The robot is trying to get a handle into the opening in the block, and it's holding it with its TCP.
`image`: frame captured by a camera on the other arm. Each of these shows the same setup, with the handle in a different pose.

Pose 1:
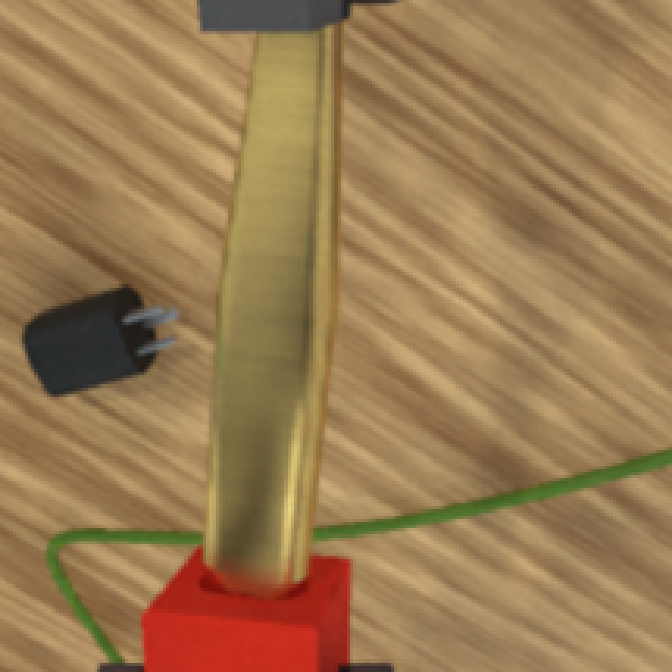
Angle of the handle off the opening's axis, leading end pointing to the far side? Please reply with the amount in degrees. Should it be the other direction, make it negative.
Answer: 7

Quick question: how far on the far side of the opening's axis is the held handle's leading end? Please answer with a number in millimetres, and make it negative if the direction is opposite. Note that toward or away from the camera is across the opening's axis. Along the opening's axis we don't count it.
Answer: -5.1
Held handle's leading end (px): x=253, y=587
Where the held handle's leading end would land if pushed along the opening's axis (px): x=253, y=598

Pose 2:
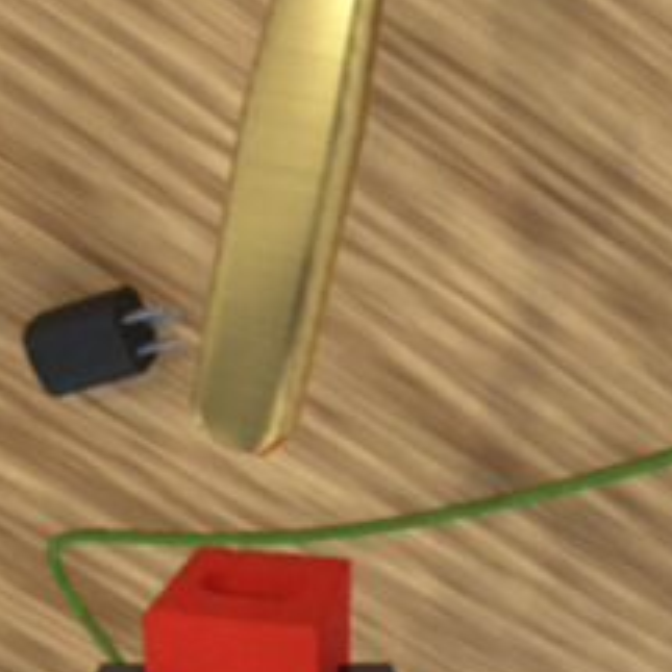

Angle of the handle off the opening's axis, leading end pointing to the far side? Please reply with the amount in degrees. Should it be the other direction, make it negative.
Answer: 2

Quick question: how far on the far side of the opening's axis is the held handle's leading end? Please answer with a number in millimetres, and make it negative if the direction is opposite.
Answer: -4.3
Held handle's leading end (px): x=237, y=444
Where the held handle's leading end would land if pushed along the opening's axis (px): x=241, y=596

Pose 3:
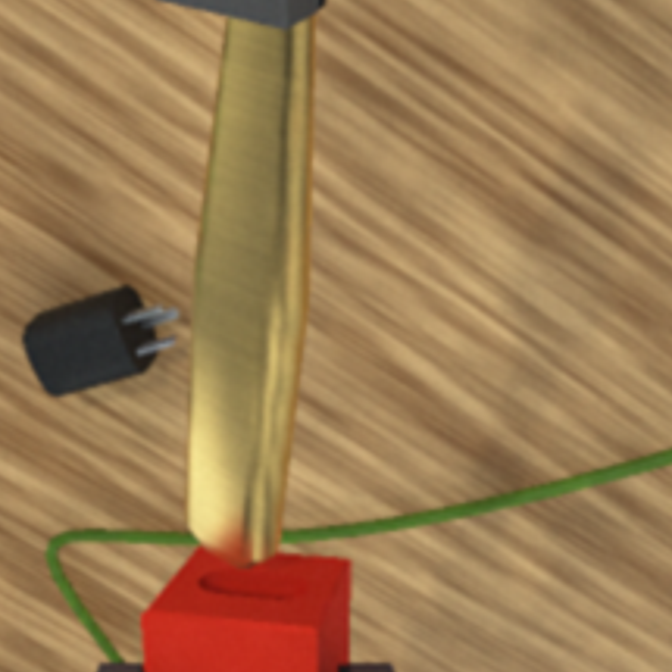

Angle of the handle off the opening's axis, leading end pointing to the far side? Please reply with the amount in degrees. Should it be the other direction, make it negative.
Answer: 19

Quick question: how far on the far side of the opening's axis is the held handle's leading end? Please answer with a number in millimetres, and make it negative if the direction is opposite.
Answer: -2.9
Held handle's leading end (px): x=229, y=550
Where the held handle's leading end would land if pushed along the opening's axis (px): x=231, y=592
